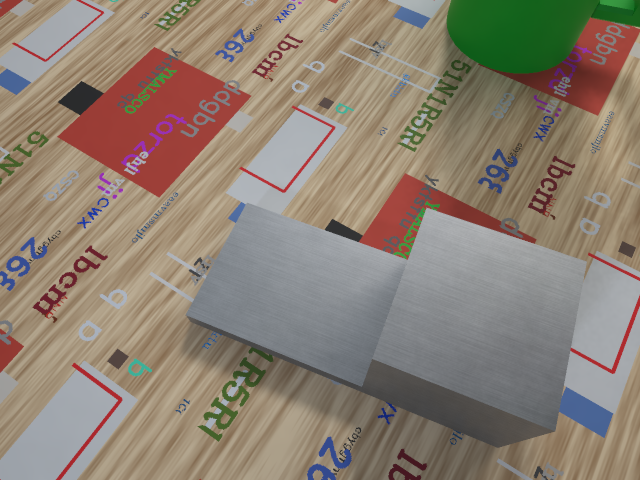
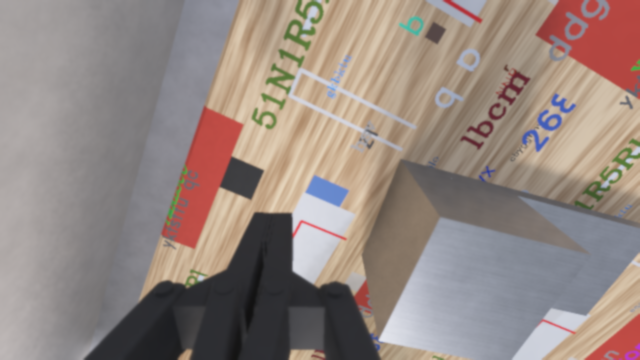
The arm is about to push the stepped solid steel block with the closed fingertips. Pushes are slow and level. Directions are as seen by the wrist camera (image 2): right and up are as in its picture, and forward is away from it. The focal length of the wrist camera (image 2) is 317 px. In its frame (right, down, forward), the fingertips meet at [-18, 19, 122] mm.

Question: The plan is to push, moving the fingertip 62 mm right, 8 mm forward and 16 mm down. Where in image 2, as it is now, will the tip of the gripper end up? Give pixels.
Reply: [429, 265]

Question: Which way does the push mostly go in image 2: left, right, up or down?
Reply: right

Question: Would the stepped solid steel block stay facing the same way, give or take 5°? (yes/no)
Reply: yes

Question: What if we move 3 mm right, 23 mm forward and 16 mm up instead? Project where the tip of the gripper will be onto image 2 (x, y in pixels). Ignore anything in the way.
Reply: [288, 185]

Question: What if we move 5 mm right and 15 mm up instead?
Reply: [286, 189]

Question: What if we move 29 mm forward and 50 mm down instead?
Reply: [282, 325]
